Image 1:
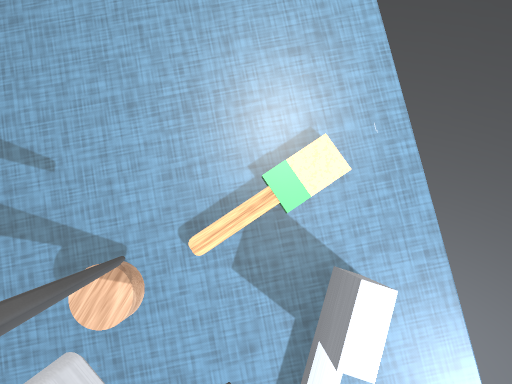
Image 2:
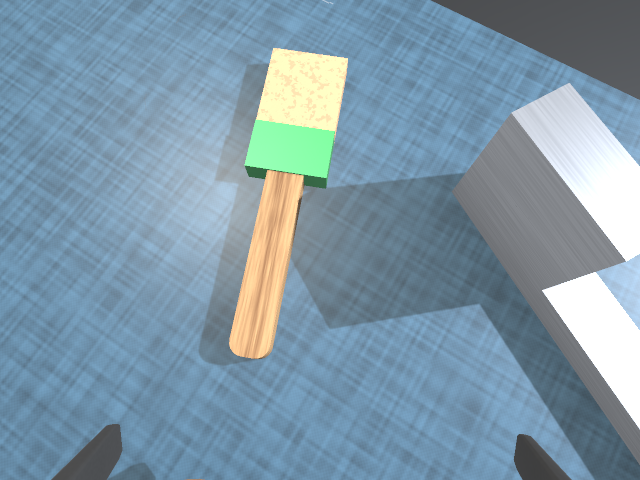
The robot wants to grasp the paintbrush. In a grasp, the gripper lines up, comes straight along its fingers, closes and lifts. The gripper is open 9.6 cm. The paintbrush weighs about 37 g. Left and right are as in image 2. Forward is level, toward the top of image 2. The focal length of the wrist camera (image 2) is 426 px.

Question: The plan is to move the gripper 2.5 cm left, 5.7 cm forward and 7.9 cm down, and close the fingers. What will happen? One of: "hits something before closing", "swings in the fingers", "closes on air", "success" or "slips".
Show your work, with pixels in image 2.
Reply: Open fingertips: (160, 275) and (369, 280)
Their height above the table: 1.0 cm
Way in: clear.
The fingers overlap it by 0.5 cm from their tips.
Width at the pads: 1.8 cm
Once gripped, the pads press on it about 5° from head-on.
Weight: about 37 g
Center of mass: (287, 170)
The pads can hold that.
Answer: success
